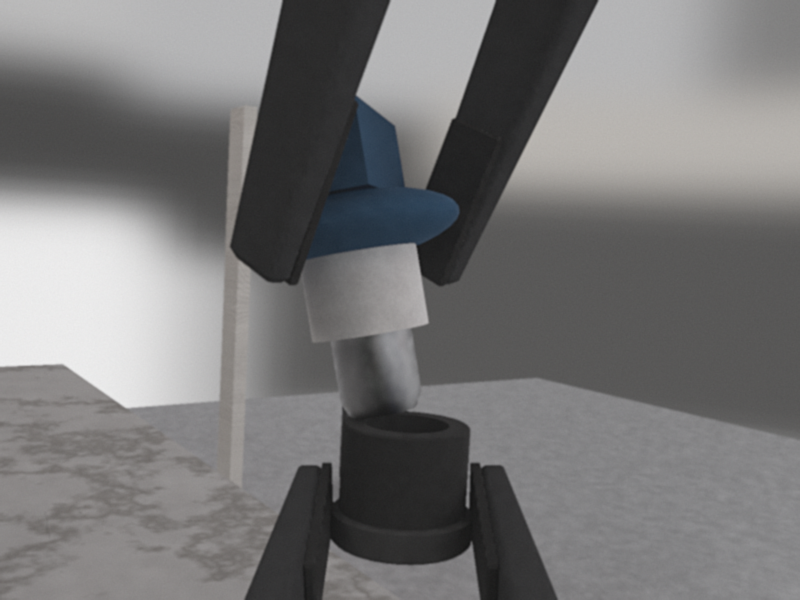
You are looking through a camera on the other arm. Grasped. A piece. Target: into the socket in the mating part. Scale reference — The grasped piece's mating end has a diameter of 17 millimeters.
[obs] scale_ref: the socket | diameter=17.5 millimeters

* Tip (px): (383, 410)
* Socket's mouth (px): (406, 423)
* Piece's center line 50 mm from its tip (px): (344, 174)
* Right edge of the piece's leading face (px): (416, 405)
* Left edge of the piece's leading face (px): (350, 416)
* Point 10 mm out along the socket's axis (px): (409, 374)
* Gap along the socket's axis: 1.7 mm
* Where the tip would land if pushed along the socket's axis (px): (383, 418)
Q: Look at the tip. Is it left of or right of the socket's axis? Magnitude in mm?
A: Left, 5.0 mm
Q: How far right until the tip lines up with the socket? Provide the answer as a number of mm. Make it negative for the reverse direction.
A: +5.0
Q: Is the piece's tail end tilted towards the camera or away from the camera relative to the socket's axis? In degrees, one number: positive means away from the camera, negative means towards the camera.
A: +3
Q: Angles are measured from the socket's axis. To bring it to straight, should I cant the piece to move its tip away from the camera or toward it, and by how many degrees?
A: Tip away from the camera, 3°
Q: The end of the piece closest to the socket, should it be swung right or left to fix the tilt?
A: It should be swung left.
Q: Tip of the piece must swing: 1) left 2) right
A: 1
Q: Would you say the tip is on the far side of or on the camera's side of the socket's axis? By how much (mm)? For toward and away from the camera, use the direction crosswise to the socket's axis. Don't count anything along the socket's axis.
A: Far side, 3.2 mm
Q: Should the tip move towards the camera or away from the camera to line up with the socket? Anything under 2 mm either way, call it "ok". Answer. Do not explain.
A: Towards
